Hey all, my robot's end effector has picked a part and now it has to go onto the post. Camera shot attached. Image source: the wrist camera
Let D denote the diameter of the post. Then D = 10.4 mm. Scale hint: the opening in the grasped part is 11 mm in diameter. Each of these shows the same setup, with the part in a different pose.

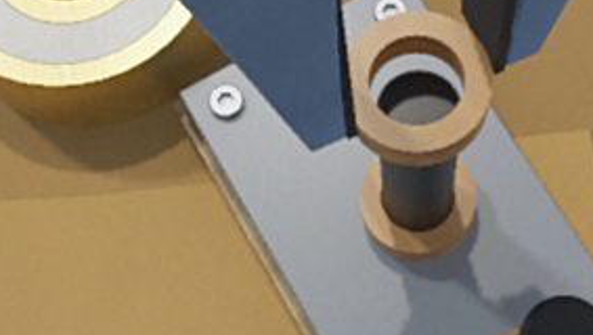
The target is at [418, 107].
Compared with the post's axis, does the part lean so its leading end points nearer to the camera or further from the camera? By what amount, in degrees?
0 degrees
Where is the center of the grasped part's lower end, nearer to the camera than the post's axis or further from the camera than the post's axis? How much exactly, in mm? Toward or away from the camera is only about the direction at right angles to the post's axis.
0.0 mm
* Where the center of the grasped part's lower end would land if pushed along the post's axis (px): [416, 107]

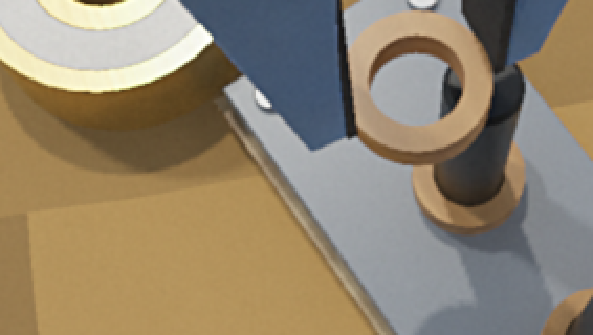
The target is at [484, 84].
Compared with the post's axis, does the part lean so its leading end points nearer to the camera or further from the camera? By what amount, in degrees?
1 degree nearer
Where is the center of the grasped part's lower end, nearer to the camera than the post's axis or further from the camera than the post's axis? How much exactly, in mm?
5.3 mm nearer
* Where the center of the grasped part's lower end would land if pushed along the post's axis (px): [415, 118]

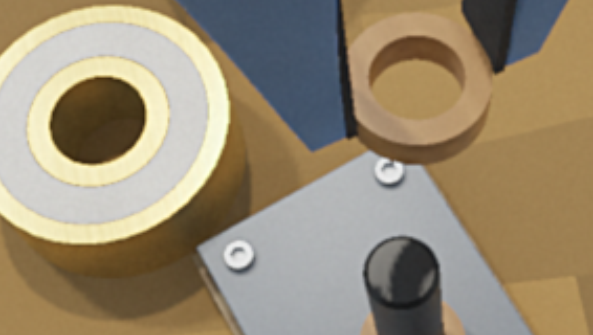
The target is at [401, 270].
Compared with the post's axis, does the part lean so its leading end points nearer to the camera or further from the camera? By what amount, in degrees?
3 degrees nearer
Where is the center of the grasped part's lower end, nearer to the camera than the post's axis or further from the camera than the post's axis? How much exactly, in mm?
11.0 mm further
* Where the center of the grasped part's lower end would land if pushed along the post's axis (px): [423, 190]

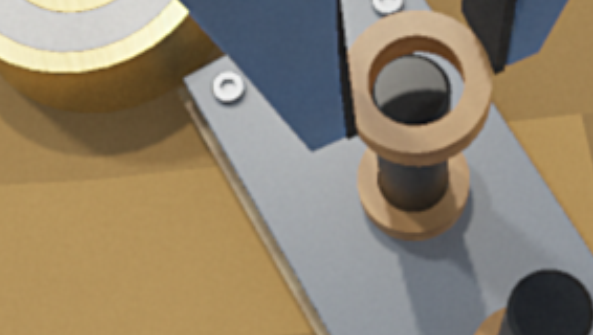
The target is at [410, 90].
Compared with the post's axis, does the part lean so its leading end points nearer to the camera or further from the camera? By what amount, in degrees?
1 degree further
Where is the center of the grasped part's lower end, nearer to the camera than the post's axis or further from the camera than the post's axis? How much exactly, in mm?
4.1 mm nearer
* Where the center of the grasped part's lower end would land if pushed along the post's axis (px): [418, 121]
